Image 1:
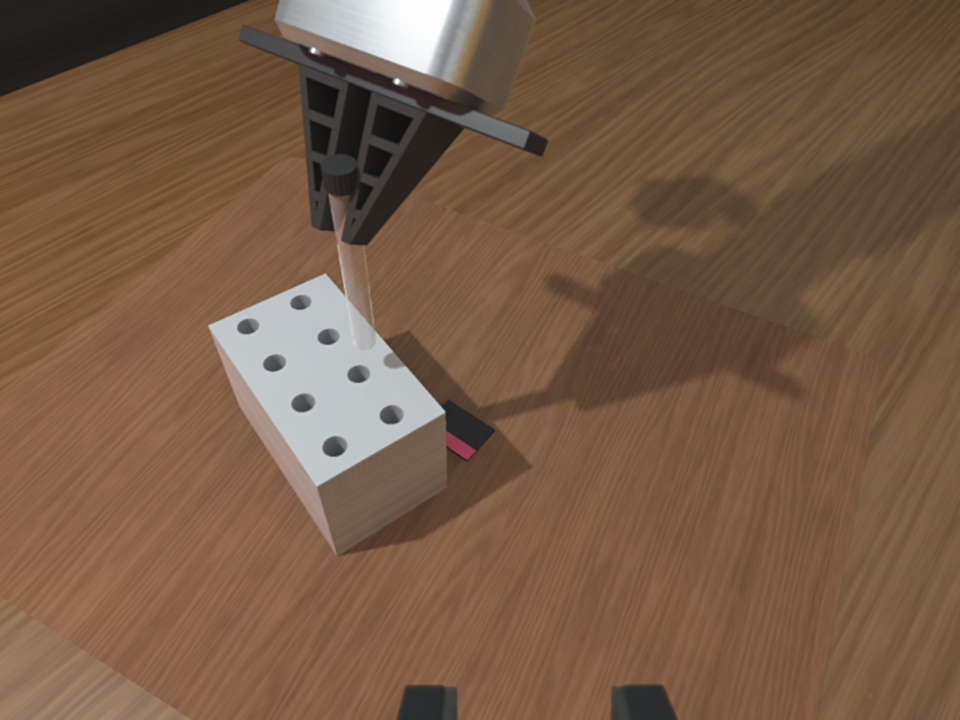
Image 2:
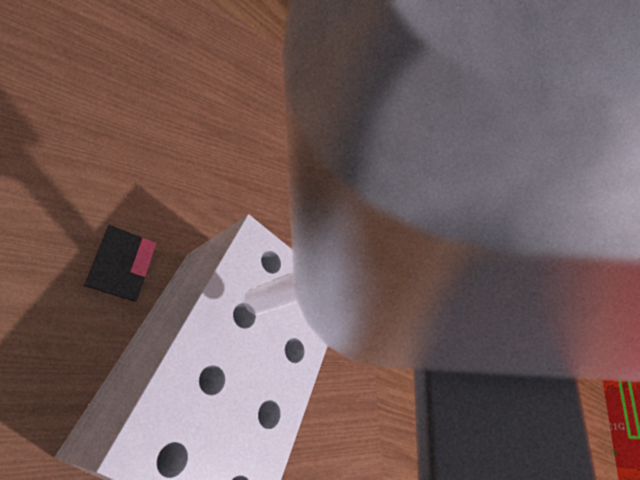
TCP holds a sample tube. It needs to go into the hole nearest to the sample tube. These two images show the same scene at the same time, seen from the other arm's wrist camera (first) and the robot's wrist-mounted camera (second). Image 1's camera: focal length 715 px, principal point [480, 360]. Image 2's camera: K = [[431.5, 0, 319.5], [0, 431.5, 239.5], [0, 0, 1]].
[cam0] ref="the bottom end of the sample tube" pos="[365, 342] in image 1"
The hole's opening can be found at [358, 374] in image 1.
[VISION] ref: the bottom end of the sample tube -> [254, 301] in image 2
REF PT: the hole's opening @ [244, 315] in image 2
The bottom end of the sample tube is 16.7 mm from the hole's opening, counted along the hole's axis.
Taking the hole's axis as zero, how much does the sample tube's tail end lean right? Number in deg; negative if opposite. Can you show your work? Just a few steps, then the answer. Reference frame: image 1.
Leading end at [365, 342]
50 mm back along its center line: [352, 255]
If it were straight, that would be at [352, 255]
The difference has a component of 0.0 px left
At about 2.65 px/mm, that's 0.0 / 2.65 = 0.0 mm
Its tail end leans asin(0.0 / 50) = 0° that way
Final answer: 0

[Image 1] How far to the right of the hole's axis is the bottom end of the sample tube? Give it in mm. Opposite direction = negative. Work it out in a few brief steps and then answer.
Leading end at [365, 342], hole at [358, 374]
Gap along the axis ≈ 16.7 mm
Pushed straight in, it lands at [368, 367]
Its miss has a component of 10.8 px right
Scale that way ≈ 2.25 px/mm
Offset = 10.8 / 2.25 = 4.8 mm
Final answer: 4.8

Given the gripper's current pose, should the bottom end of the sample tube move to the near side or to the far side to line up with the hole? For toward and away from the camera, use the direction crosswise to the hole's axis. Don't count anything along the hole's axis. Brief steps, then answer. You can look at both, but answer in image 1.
Image 1: leading end at [365, 342], hole at [358, 374]
Image 2: leading end at [254, 301], hole at [244, 315]
Let g be the gap along the axis, d the offset away from image 1's camera, and s the offset to the right in image 1
s ≈ 4.8 mm
In image 1 it looks 13.0 mm out along the axis: 0.64 g + 0.77 d - 0.01 s = 13.0
In image 2 it looks 4.9 mm out along the axis: 0.53 g - 0.81 d - 0.26 s = 4.9
Solving: g = 16.5 mm, d = 3.2 mm
Final answer: near side
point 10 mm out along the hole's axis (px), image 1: [356, 359]
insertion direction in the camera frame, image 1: [-0.03, 0.64, 0.76]
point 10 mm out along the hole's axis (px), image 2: [257, 311]
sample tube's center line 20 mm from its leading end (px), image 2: [286, 290]
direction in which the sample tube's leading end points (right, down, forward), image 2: [-0.64, 0.30, 0.71]
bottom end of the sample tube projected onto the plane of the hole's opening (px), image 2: [232, 309]
